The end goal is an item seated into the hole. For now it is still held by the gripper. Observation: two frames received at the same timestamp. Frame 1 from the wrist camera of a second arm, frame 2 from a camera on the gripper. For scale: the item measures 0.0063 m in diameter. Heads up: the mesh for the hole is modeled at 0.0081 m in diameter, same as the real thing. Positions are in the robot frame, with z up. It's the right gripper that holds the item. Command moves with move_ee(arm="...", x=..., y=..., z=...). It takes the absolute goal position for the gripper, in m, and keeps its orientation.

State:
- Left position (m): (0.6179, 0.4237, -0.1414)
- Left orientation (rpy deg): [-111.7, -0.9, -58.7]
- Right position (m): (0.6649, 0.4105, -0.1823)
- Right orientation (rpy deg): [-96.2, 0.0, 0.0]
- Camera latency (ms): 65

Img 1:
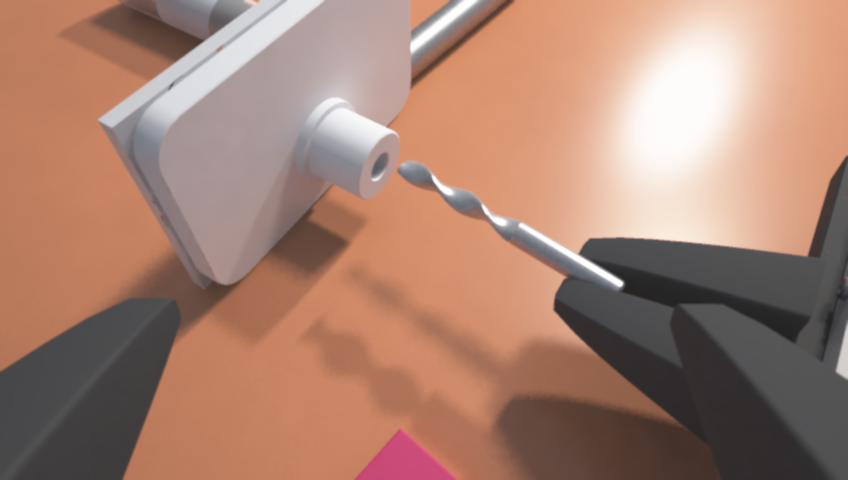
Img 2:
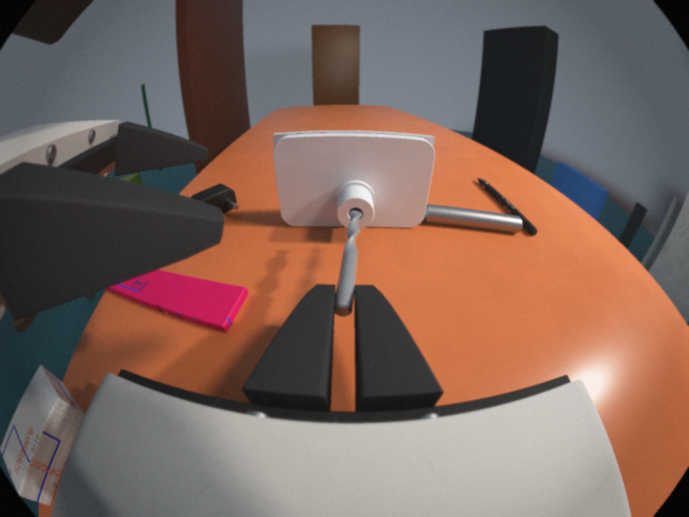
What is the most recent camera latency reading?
65 ms
